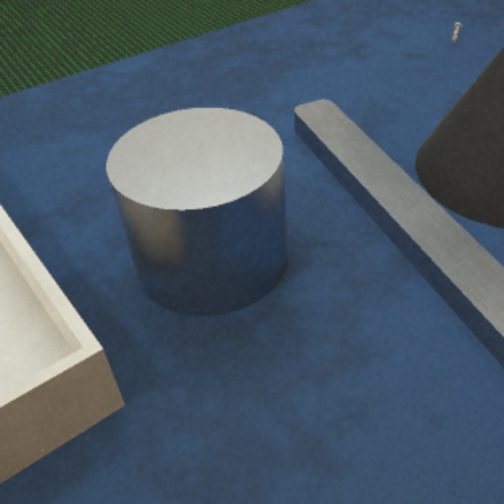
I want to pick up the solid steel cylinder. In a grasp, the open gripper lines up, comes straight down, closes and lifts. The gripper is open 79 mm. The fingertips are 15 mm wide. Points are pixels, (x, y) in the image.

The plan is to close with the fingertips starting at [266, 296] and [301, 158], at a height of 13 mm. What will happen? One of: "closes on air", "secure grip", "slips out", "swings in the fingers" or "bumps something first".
slips out
